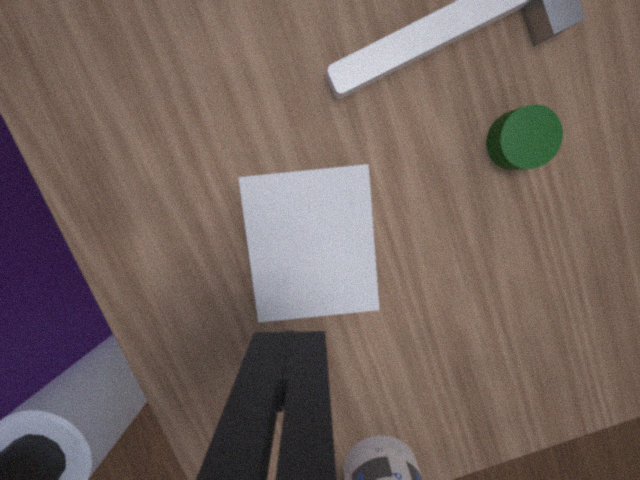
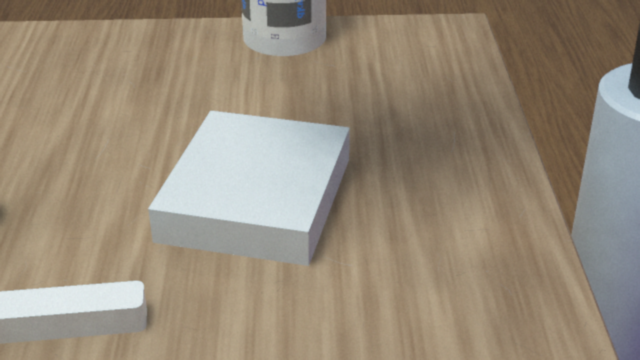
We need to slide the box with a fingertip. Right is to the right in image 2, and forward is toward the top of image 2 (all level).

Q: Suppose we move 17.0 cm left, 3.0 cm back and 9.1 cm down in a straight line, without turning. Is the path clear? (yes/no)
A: yes
